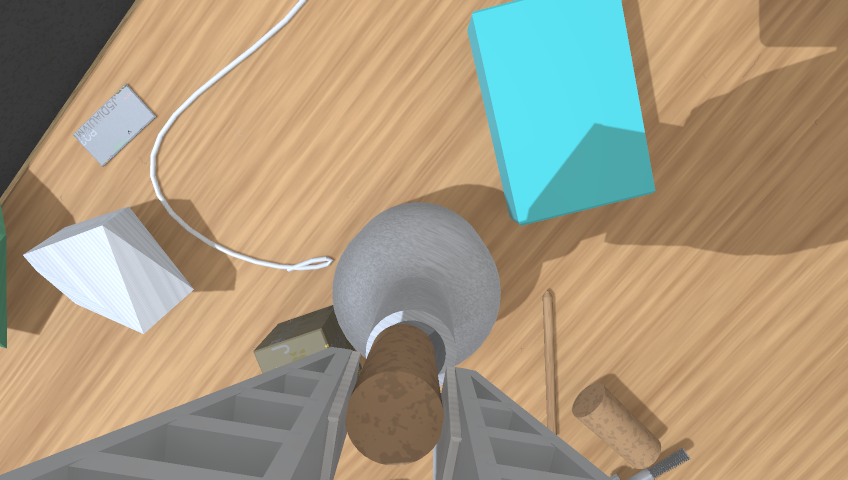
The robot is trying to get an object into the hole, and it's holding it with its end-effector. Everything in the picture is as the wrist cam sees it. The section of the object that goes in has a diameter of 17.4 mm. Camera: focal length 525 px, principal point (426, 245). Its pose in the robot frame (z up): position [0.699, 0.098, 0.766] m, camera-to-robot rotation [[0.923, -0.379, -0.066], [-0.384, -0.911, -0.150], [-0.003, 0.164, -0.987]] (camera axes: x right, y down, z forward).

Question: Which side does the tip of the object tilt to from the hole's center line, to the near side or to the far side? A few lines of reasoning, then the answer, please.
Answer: If it were straight, the object would be seen about 21° from end-on
It's seen about 19° from end-on
Its back end leans 21 - 19 = 2° to the near side, so its tip points to the far side
=> Far side
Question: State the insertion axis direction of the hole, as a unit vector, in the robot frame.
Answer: [0.00, 0.00, -1.00]
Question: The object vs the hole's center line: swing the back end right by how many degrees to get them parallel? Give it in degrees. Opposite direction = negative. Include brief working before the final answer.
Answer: Tip at (402, 355)
30 mm back along its center line: (396, 404)
If it were straight, that would be at (395, 411)
The difference has a component of 0.6 px right
At about 5.04 px/mm, that's 0.6 / 5.04 = 0.1 mm
Its back end leans asin(0.1 / 30) = 0° that way
=> 0
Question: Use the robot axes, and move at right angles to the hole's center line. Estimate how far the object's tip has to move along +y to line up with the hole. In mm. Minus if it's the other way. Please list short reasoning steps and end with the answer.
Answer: Move right ≈ 2.1 mm, along [0.87, -0.48, 0.00]
Move to the far side ≈ -0.4 mm, along [-0.48, -0.87, 0.00]
y: 2.1 × -0.48 + -0.4 × -0.87 = -0.7 mm
=> -0.7
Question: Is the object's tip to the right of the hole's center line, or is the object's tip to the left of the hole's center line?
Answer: Left
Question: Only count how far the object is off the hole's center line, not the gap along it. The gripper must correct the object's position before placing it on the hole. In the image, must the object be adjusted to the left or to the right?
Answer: To the right
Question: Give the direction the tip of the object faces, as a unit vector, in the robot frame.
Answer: [-0.03, -0.04, -1.00]
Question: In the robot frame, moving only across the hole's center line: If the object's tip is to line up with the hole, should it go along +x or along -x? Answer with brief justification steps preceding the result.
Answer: Move right ≈ 2.1 mm, along [0.87, -0.48, 0.00]
Move to the far side ≈ -0.4 mm, along [-0.48, -0.87, 0.00]
x: 2.1 × 0.87 + -0.4 × -0.48 = 2.0 mm
=> +x
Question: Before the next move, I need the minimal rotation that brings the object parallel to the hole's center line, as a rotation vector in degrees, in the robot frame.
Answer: [2, -1, 0]
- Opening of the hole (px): (411, 353)
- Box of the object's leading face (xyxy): [370, 324, 434, 385]
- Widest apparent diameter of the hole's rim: 69 px
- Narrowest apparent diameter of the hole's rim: 66 px
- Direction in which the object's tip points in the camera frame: [-0.01, -0.12, 0.99]
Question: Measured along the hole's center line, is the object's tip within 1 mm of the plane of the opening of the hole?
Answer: Yes
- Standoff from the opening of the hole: 0.5 mm
